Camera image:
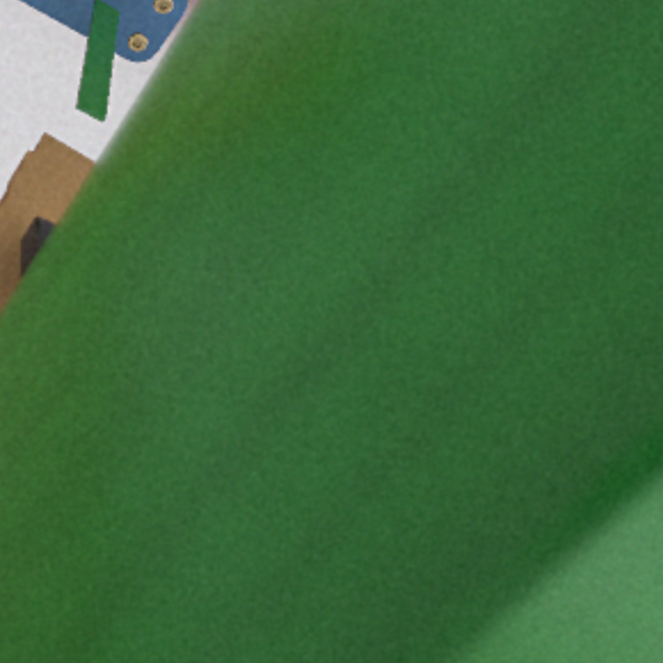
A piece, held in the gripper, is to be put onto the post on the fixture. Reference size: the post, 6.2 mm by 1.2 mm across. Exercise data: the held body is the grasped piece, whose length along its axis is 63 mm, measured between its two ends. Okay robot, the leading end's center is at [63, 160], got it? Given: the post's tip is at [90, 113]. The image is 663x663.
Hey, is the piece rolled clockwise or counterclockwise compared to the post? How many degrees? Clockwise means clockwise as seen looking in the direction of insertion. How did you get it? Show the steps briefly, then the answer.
Across its leading end, its midline runs from [36, 144] to [90, 176]
Matched to the post, that would run from [36, 144] to [90, 177]
So it's rolled about 1° counterclockwise
Answer: counterclockwise, 1°
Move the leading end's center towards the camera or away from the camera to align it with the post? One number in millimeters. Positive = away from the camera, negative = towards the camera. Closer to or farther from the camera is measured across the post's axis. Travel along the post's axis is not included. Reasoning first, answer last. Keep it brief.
Leading end at [63, 160], post at [90, 113]
Gap along the axis ≈ 22.3 mm
Pushed straight on, it lands at [74, 99]
Its miss has a component of 10.8 px towards the camera
Scale that way ≈ 4.59 px/mm
Offset = 10.8 / 4.59 = 2.4 mm
Answer: 2.4
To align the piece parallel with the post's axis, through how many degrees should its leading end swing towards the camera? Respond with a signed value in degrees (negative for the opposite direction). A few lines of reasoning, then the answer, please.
Leading end at [63, 160]
50 mm back along its center line: [4, 304]
If it were straight, that would be at [29, 350]
The difference has a component of 37.9 px towards the camera
At about 5.49 px/mm, that's 37.9 / 5.49 = 6.9 mm
Its rear end leans asin(6.9 / 50) = 8° that way, so its leading end points away from the camera
Answer: 8
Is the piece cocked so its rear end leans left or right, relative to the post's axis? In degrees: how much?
left, 5°
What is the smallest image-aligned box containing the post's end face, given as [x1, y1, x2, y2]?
[75, 103, 106, 123]
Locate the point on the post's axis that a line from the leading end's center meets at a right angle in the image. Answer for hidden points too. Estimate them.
[81, 175]
